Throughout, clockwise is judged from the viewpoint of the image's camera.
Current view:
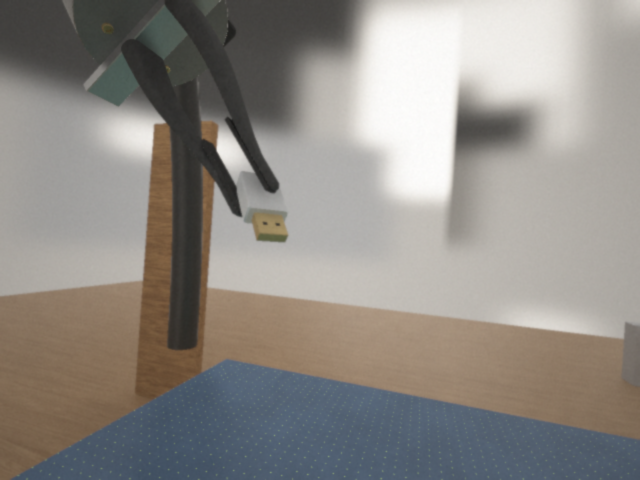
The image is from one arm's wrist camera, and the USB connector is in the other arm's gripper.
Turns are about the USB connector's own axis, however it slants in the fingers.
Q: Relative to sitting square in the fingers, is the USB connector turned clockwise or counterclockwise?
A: counterclockwise

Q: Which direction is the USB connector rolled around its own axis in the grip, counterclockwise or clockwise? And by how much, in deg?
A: counterclockwise, 32.0°
